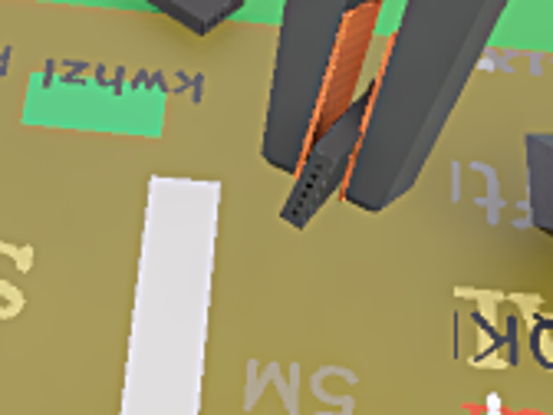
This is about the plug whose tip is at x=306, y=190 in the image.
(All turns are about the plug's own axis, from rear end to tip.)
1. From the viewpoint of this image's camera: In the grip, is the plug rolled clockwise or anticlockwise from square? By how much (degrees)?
Clockwise, 12°

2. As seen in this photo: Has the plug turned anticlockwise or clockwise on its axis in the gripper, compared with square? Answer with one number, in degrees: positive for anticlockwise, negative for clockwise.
-12

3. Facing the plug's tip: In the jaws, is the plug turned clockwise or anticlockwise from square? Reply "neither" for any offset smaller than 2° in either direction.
Clockwise

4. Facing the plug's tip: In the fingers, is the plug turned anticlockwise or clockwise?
Clockwise
